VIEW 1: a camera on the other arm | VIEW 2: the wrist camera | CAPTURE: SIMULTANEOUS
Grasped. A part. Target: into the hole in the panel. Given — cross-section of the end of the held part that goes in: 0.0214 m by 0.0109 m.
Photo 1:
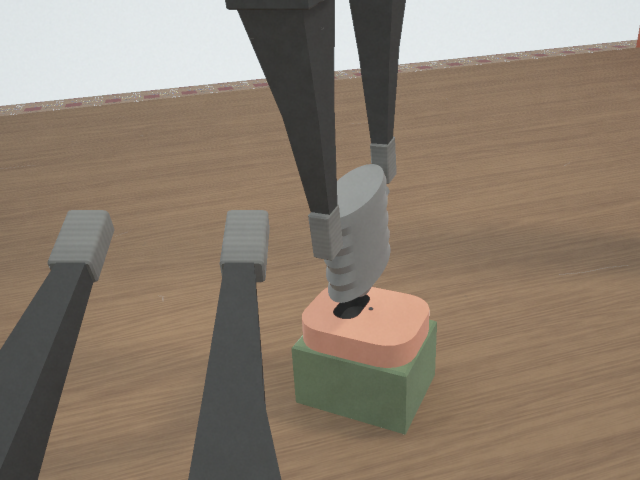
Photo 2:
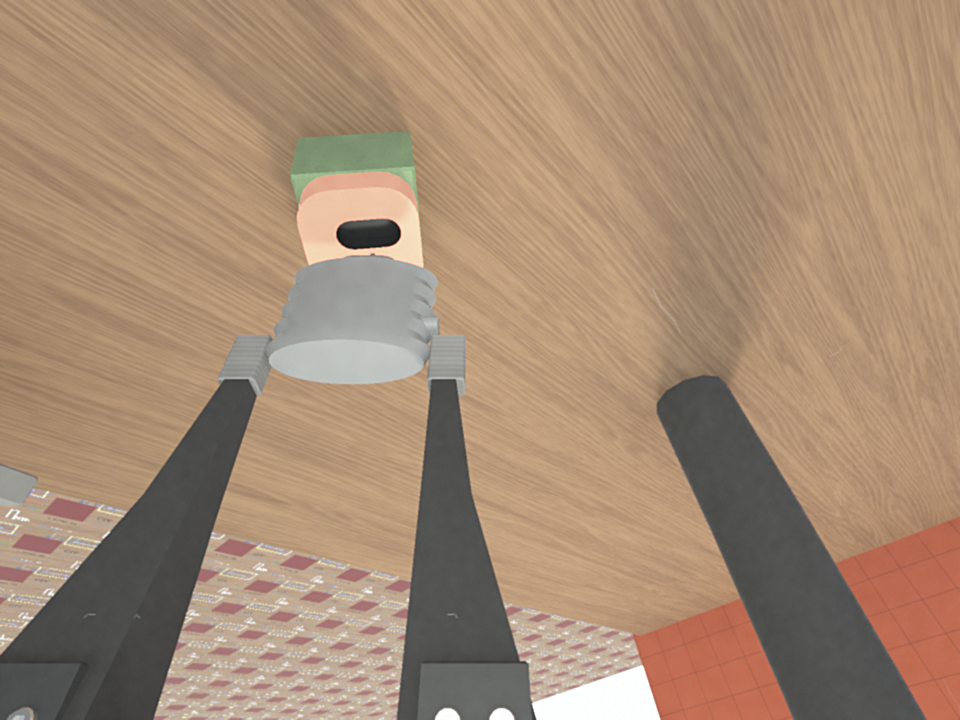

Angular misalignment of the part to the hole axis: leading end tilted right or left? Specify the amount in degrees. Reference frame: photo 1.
3 deg right
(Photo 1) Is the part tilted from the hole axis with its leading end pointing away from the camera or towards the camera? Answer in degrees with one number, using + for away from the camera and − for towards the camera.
8
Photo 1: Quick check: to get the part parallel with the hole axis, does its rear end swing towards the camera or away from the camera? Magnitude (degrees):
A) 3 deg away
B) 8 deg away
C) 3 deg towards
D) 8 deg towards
B
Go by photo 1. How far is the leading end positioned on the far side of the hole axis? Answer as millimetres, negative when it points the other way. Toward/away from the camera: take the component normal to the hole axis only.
-2
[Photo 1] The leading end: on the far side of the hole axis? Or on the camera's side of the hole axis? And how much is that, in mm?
2 mm to the camera's side
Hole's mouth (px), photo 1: [351, 305]
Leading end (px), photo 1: [361, 281]
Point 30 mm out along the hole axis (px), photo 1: [349, 240]
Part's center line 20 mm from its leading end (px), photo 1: [357, 240]
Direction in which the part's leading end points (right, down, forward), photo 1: [0.11, 0.83, 0.54]
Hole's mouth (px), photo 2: [368, 234]
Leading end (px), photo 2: [369, 268]
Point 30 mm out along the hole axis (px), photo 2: [368, 290]
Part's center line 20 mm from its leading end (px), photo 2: [359, 308]
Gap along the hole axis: 12 mm
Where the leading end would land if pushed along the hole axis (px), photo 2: [369, 246]
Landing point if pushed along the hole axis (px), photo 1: [362, 308]
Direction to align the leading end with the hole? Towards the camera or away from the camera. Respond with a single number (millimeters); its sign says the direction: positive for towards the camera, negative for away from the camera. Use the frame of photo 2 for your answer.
5
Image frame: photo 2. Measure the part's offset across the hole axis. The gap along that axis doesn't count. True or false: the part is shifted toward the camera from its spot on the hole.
False
